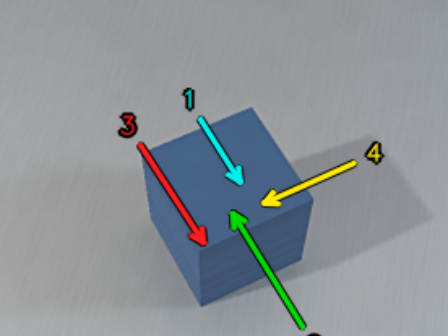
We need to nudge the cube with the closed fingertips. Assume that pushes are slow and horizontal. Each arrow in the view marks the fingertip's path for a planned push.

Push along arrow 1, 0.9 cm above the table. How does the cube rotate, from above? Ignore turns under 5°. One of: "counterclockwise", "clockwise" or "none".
clockwise
